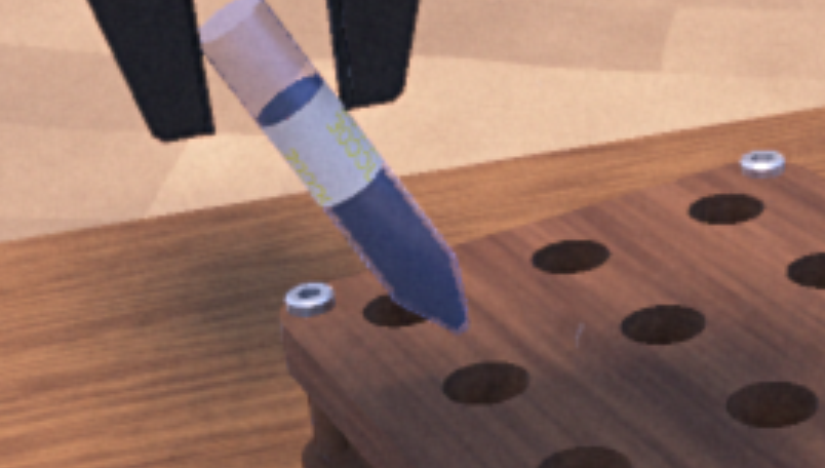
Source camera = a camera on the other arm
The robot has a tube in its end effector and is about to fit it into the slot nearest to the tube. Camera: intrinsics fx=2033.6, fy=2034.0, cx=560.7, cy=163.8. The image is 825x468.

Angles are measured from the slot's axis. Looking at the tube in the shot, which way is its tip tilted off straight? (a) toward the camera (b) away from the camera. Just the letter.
b

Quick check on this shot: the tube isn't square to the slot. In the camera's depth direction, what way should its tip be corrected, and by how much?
Toward the camera, 4°

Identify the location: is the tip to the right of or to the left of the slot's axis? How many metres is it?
0.002 m left
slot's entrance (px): [486, 382]
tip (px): [462, 327]
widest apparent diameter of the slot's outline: 90 px
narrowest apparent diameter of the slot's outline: 43 px
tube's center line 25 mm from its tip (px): [352, 182]
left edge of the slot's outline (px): [441, 388]
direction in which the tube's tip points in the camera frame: [0.52, 0.74, 0.42]
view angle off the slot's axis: 61°
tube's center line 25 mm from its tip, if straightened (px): [441, 146]
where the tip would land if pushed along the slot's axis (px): [469, 383]
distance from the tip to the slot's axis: 0.002 m
